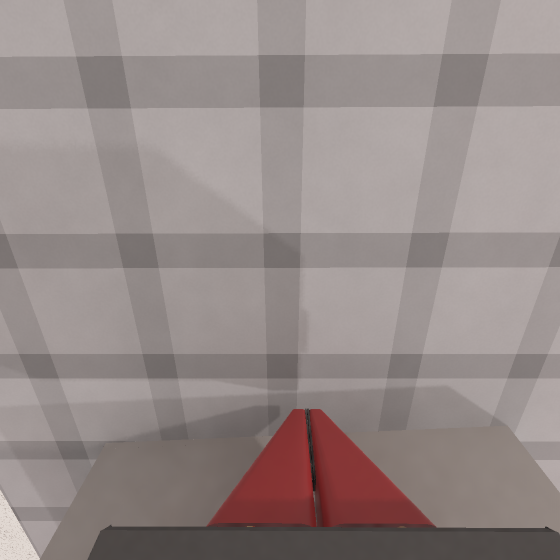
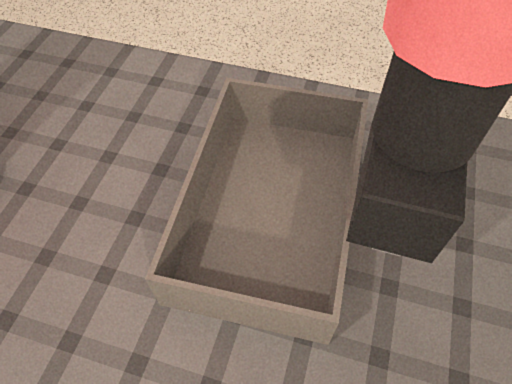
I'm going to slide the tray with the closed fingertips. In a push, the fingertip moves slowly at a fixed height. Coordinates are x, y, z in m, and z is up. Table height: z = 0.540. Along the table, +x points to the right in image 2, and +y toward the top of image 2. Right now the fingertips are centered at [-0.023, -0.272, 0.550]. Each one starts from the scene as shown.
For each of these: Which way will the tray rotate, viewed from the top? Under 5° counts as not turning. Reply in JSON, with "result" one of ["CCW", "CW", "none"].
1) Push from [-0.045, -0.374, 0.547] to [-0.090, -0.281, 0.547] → {"result": "CW"}
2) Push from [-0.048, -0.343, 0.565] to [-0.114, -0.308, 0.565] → {"result": "CW"}
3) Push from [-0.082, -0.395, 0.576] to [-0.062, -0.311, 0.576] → {"result": "CCW"}
